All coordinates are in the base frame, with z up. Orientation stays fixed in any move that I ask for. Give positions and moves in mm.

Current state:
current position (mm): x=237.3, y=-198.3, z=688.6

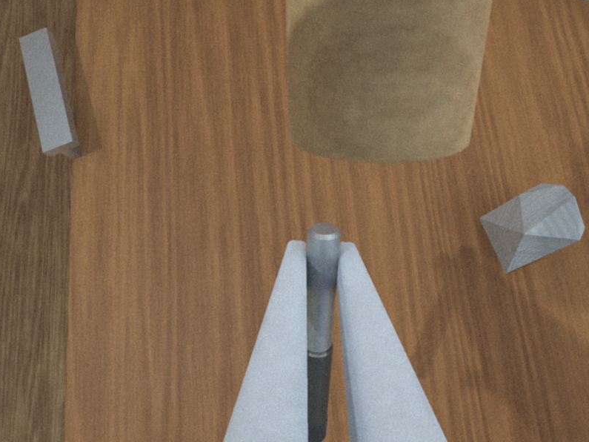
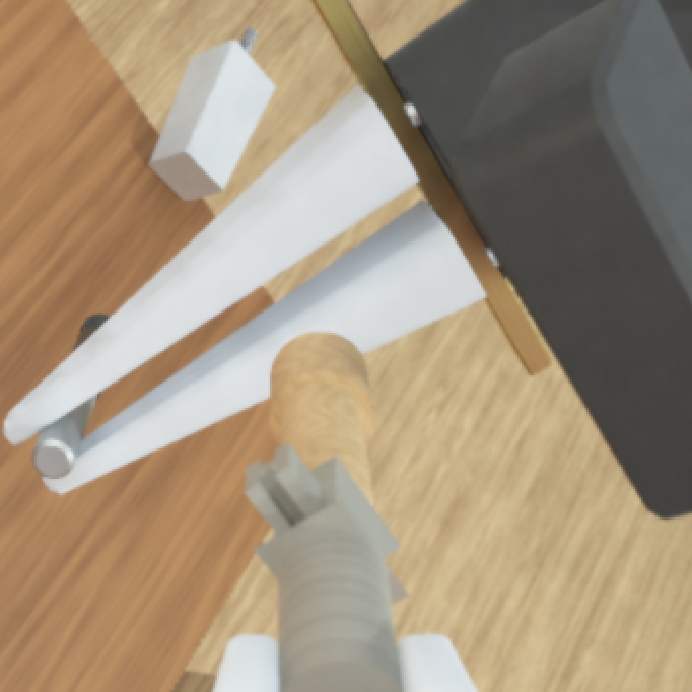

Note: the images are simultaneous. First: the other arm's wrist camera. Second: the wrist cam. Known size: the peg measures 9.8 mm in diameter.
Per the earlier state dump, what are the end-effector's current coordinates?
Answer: x=237.3, y=-198.3, z=688.6
